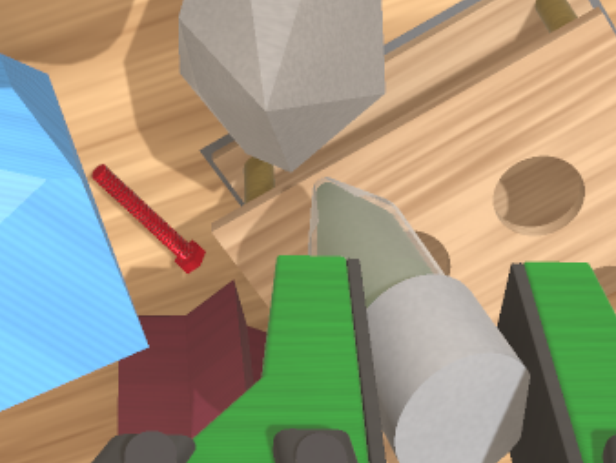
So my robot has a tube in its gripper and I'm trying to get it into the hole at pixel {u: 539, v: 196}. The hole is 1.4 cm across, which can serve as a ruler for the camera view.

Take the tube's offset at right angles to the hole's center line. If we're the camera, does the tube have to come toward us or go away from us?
away from us

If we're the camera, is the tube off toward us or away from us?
toward us

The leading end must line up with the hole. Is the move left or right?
right

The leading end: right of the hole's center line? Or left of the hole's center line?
left

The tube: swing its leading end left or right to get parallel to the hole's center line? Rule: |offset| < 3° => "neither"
right

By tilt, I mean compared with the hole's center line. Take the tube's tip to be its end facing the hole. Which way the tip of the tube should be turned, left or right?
It should be turned to the right.

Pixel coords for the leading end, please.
(324, 187)

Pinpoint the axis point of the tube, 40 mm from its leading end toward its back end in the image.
(457, 405)

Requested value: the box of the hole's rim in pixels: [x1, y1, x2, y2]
[493, 156, 584, 235]

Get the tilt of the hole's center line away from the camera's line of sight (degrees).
38°

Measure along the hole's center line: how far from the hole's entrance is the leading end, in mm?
10.0 mm

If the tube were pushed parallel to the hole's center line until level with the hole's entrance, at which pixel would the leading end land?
(318, 146)
